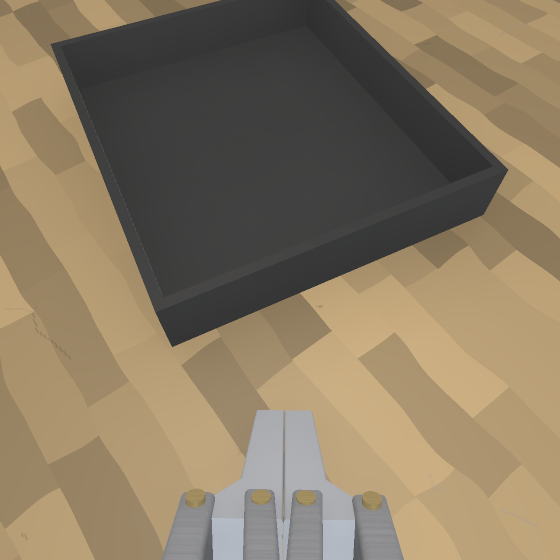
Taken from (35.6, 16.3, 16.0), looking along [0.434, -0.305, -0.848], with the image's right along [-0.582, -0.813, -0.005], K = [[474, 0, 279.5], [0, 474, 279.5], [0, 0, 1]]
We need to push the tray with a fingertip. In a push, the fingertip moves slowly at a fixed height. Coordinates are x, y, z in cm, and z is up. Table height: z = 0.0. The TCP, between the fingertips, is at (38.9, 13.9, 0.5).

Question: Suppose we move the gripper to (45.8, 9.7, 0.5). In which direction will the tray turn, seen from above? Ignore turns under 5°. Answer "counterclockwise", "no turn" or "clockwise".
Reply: no turn
